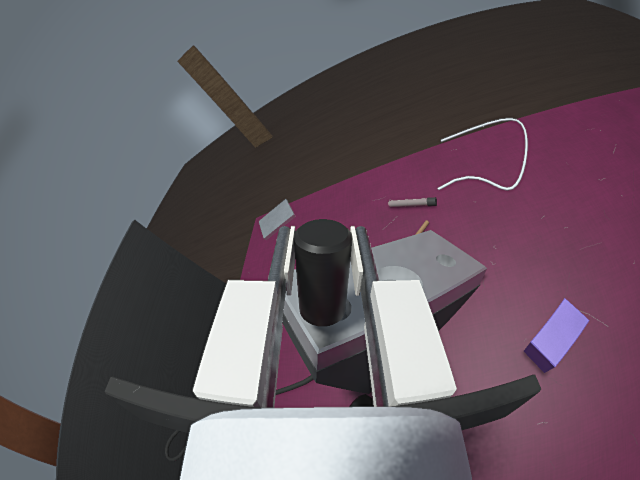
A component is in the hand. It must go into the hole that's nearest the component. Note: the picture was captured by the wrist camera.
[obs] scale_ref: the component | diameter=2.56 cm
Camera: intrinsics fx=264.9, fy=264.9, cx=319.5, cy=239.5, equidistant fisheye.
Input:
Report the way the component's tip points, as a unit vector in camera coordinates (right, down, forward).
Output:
[0.00, 0.82, 0.57]
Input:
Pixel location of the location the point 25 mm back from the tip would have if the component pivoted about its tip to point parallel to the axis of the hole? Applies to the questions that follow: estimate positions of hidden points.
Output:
(324, 275)
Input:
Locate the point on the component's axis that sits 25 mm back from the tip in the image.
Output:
(322, 278)
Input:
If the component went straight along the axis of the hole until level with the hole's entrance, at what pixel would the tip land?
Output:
(321, 321)
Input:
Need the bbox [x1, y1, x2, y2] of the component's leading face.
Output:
[303, 296, 341, 325]
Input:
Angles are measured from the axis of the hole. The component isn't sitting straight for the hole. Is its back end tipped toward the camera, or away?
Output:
Toward
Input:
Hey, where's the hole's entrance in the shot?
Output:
(330, 307)
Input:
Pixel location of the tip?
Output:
(322, 310)
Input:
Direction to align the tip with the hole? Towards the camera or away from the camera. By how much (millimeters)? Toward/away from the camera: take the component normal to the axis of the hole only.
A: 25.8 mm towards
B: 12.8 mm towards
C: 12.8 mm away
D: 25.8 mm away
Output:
C
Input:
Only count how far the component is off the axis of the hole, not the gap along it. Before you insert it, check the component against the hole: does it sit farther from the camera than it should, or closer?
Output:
Closer
